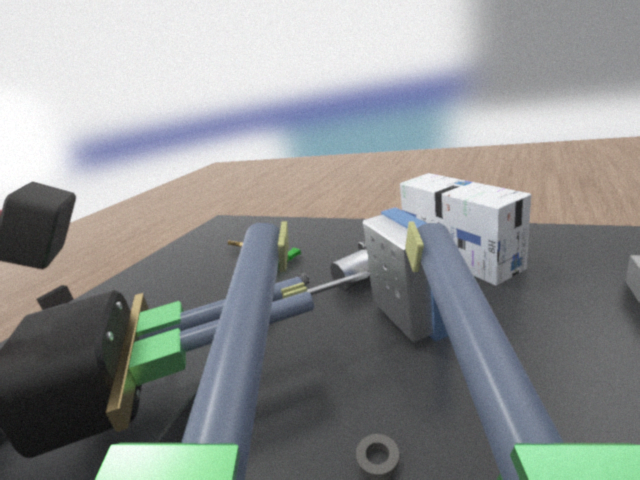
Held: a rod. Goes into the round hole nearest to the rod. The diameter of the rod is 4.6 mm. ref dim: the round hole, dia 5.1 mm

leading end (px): (369, 273)
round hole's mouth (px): (384, 266)
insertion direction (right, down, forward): [0.93, -0.28, 0.25]

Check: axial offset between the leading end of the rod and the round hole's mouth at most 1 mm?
no
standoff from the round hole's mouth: 11.7 mm
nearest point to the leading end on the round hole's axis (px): (370, 271)
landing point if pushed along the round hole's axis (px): (384, 268)
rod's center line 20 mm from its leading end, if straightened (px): (344, 281)

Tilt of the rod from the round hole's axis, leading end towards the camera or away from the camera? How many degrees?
1° towards

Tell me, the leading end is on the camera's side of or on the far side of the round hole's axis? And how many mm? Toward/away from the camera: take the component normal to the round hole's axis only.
2.8 mm to the far side
